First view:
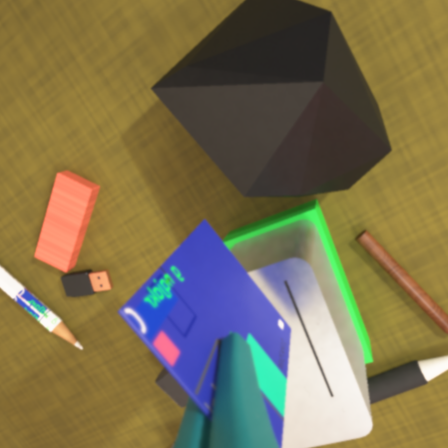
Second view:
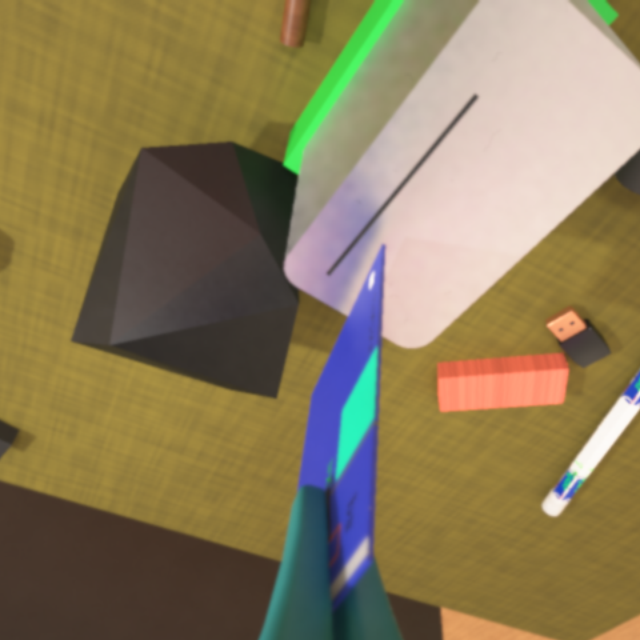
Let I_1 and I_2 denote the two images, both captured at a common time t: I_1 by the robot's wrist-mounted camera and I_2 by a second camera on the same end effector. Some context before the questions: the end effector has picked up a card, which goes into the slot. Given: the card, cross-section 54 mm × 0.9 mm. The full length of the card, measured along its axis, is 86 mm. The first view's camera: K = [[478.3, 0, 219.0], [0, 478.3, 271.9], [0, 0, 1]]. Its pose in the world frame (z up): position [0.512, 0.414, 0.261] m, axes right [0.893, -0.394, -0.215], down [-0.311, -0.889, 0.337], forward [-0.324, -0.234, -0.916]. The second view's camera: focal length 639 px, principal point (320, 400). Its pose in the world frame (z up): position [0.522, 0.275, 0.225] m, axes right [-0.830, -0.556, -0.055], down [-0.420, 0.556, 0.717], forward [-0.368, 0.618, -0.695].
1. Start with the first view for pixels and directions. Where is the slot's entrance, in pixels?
(309, 340)

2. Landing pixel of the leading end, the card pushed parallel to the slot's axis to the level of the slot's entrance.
(250, 271)

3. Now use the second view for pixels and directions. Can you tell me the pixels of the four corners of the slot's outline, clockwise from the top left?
(471, 97), (475, 101), (332, 273), (328, 270)

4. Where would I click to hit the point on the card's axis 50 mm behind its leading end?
(328, 473)

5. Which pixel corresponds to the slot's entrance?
(393, 195)

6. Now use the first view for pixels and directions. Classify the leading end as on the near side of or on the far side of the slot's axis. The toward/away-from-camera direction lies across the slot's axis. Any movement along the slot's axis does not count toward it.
near side

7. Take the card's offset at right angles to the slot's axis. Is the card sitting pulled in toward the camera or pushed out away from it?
Pulled in toward the camera, 23 mm.

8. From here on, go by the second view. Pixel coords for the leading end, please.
(344, 327)

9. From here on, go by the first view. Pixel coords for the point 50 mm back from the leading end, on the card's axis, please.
(227, 333)

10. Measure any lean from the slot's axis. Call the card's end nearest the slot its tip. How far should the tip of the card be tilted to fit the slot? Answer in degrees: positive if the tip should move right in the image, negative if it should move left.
+2.2°

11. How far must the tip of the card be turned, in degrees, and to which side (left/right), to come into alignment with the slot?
2.2 degrees, right

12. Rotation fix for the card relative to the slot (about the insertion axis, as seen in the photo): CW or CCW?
CW

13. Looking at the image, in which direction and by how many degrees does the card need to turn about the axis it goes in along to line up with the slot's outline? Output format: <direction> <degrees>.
clockwise 15.3

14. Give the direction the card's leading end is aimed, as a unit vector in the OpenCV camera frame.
[0.17, -0.32, 0.93]

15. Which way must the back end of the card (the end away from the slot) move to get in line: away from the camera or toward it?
Away from the camera

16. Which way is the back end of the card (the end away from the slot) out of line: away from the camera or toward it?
Toward it

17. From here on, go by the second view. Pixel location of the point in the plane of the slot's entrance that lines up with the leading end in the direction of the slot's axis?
(345, 315)

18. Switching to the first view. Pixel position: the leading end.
(248, 275)
